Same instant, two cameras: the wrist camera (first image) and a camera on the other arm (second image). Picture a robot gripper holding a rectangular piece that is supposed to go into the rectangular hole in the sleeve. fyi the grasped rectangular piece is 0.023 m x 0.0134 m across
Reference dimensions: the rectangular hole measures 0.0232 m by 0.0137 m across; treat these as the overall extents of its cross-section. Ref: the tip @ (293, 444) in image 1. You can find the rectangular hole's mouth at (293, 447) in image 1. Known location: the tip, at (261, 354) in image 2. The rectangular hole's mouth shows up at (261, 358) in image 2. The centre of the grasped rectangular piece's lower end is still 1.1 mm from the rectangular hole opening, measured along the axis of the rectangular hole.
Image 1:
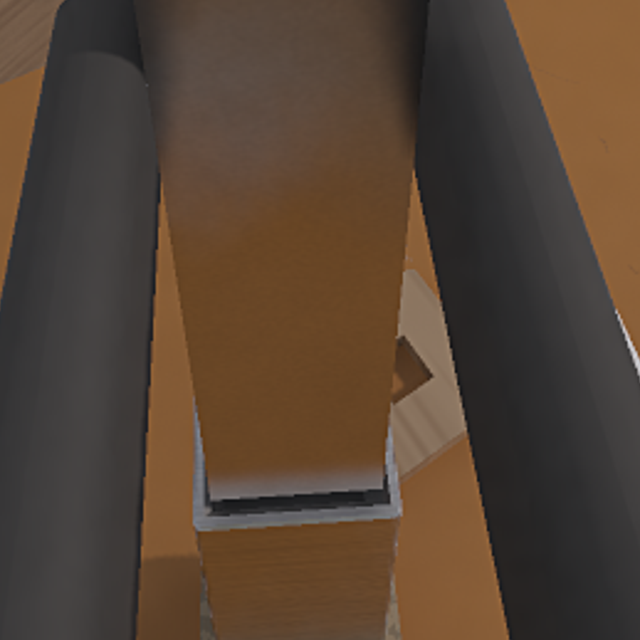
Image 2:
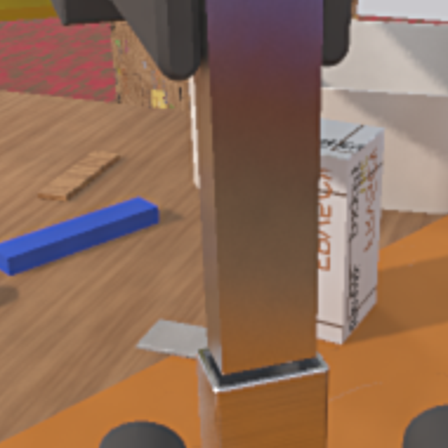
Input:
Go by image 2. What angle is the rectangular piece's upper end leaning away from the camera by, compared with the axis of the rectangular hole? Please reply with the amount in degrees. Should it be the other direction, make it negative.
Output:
0
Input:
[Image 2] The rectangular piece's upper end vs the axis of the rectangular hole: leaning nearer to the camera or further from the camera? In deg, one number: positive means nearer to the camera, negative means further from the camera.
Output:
0
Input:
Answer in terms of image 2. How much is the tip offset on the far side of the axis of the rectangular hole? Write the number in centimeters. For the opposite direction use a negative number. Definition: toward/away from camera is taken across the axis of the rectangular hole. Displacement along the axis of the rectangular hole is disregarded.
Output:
0.00
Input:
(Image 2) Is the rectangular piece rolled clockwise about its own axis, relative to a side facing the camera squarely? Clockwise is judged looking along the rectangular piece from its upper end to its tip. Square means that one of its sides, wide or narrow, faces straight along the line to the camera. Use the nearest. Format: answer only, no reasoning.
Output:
No
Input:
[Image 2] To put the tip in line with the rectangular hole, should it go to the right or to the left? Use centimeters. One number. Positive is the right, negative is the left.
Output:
0.00
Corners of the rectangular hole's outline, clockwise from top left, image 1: (210, 402), (369, 391), (382, 496), (210, 508)
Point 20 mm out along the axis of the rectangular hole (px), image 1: (291, 378)
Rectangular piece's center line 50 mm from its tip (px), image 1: (287, 242)
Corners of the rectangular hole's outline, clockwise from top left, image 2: (207, 352), (297, 335), (317, 364), (222, 383)
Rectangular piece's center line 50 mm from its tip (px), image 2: (258, 156)
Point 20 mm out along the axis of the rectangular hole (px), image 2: (260, 285)
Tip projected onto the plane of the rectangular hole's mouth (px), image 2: (261, 358)
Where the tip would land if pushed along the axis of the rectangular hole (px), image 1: (293, 447)
